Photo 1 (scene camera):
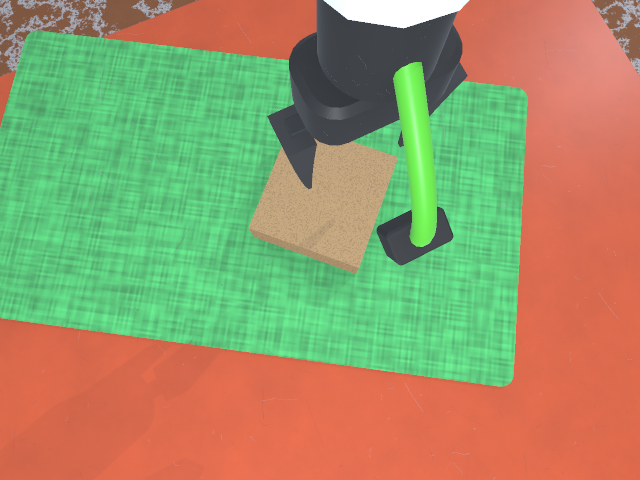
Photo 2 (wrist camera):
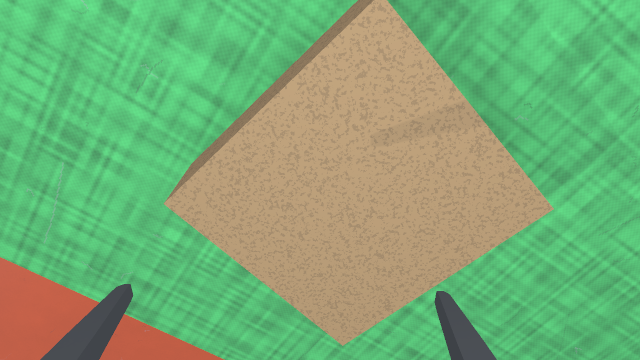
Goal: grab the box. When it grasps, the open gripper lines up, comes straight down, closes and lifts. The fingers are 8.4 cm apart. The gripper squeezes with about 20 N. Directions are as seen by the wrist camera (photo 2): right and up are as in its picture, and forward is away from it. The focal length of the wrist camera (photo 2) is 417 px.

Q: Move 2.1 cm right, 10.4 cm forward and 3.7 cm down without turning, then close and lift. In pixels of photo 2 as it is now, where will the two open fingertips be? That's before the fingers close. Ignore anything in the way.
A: (260, 307) and (420, 311)

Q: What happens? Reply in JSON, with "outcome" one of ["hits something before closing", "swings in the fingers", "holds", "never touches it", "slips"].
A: {"outcome": "slips"}

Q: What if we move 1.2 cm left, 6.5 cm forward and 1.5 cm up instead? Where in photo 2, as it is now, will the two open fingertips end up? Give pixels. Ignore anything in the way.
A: (171, 215) and (366, 219)
